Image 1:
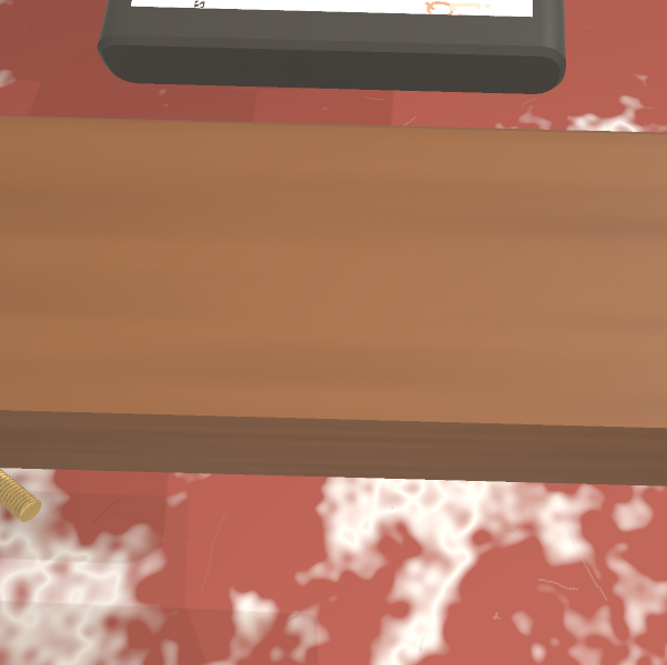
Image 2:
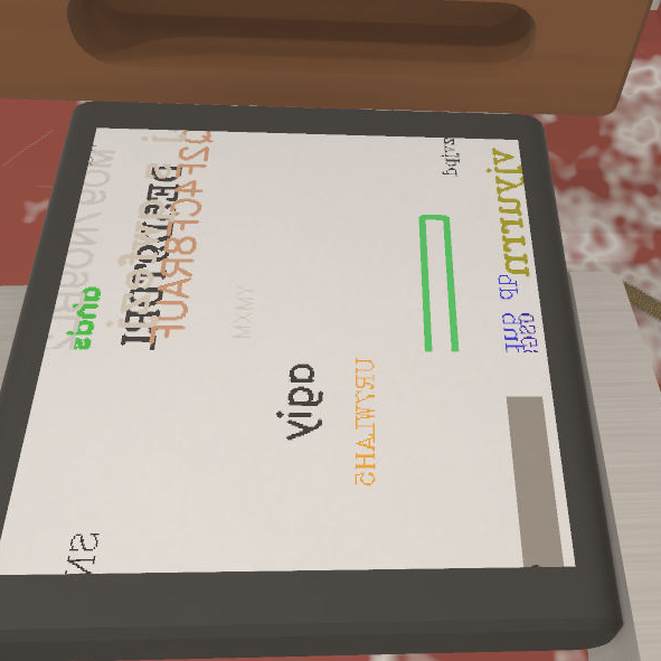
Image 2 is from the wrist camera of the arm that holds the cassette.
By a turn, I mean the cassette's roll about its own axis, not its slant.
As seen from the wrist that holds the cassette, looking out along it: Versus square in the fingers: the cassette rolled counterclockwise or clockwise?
Clockwise

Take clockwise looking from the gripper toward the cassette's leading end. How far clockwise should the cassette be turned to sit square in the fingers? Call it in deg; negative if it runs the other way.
-3.5
